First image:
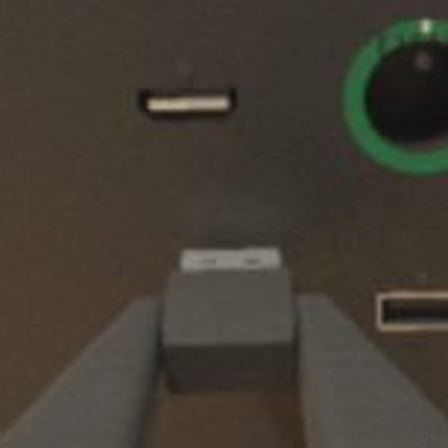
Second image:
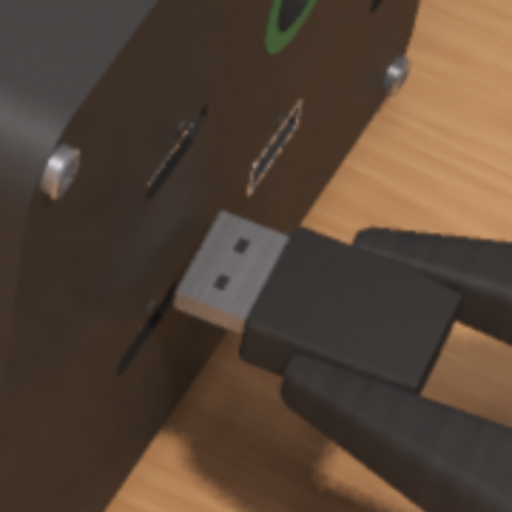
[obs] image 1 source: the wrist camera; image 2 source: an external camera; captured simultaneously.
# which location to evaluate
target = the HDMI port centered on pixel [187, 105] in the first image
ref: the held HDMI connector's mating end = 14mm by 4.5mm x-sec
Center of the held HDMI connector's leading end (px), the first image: [231, 263]
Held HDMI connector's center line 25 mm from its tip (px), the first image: [230, 348]
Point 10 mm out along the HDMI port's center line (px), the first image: [177, 126]
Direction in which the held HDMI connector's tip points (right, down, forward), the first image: [-0.03, -0.35, 0.94]
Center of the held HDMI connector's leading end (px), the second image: [195, 262]
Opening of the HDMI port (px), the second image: [176, 155]
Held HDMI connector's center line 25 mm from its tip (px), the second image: [396, 342]
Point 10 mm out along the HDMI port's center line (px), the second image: [255, 193]
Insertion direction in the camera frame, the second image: [-0.84, -0.43, 0.33]
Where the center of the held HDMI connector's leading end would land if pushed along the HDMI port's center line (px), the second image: [175, 253]
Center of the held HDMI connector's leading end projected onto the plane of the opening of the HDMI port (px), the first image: [232, 255]

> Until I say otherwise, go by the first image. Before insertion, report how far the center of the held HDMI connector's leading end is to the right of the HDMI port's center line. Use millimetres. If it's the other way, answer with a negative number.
+13

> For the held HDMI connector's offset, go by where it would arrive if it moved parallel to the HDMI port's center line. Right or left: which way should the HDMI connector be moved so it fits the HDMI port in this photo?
left

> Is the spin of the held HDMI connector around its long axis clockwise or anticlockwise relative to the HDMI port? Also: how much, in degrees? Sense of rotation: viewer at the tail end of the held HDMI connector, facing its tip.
Clockwise, 2°

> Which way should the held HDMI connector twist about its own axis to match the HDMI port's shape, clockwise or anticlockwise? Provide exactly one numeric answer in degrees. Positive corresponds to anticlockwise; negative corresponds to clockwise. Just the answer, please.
+2

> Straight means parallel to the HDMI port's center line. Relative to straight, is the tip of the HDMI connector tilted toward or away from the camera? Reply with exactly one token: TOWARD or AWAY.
AWAY

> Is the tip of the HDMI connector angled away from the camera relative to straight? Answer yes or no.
yes

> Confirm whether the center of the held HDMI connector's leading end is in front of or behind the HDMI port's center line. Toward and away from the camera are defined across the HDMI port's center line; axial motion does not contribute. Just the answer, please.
Behind

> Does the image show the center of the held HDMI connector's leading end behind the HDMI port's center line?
Yes
